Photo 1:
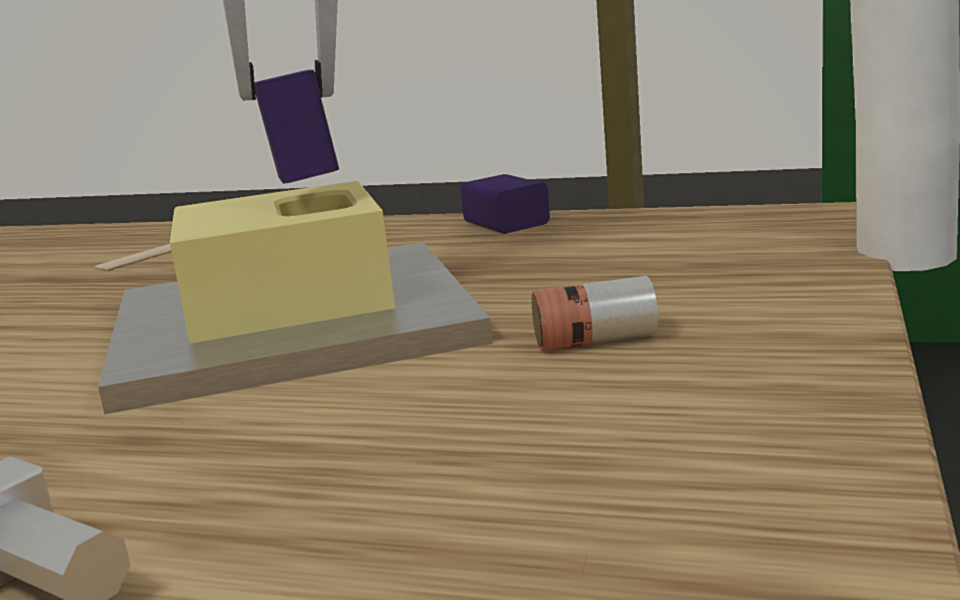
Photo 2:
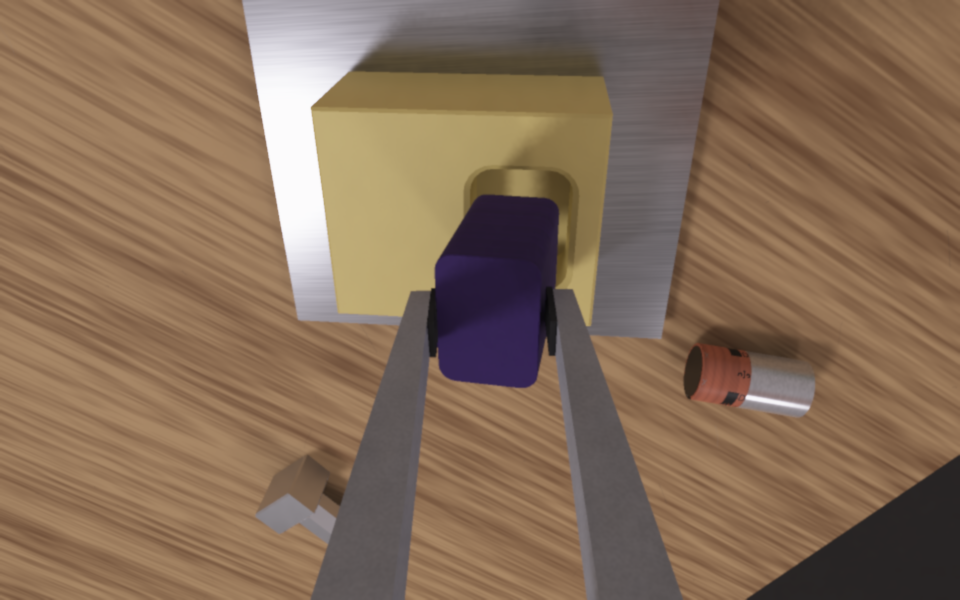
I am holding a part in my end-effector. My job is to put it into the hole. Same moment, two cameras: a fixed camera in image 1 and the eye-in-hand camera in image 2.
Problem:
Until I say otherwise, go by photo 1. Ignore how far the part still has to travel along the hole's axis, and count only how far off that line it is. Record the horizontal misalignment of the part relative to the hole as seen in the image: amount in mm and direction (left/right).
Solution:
1.0 mm left
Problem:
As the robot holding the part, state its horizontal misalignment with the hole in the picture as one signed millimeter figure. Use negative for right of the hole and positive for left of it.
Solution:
+1.0 mm
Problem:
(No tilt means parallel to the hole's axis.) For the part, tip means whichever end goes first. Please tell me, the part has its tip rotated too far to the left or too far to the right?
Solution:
Too far to the right.
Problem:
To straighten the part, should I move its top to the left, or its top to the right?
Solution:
Top to the right
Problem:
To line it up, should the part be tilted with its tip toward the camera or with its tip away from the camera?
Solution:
Tilt it 3° with its tip away from the camera.
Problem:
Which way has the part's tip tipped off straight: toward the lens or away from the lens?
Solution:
Toward the lens, by 3°.
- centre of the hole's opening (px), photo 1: (314, 202)
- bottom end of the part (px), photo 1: (308, 173)
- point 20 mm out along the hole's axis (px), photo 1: (308, 161)
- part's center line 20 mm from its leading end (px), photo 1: (297, 132)
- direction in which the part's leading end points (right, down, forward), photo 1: [0.22, 0.94, 0.27]
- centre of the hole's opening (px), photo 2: (519, 234)
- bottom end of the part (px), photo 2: (514, 252)
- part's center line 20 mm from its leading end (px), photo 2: (504, 280)
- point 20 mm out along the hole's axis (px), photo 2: (516, 263)
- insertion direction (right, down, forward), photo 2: [0.09, -0.53, 0.85]
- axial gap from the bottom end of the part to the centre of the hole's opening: 14.0 mm
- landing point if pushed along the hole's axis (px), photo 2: (516, 233)
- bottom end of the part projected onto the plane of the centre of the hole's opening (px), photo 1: (312, 202)
